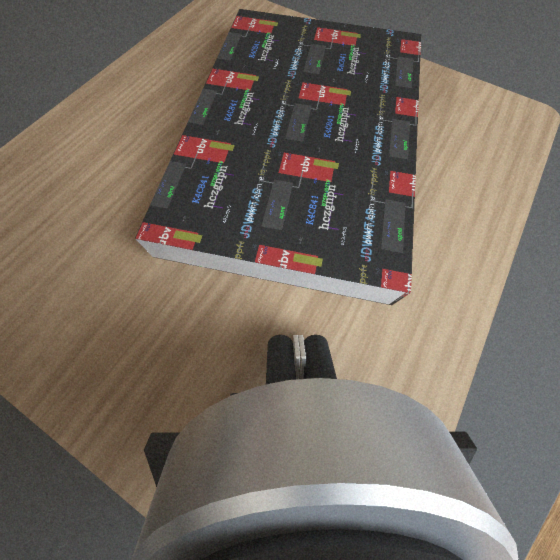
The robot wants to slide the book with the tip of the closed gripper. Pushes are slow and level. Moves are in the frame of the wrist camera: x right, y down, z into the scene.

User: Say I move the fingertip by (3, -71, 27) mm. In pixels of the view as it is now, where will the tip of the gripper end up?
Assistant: (300, 215)

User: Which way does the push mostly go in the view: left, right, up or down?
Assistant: up

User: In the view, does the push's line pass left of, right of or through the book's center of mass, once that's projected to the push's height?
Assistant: Through it

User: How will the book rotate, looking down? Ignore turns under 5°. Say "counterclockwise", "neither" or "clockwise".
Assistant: neither

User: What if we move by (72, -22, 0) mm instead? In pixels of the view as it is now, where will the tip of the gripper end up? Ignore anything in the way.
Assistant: (448, 304)

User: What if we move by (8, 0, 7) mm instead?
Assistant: (312, 347)
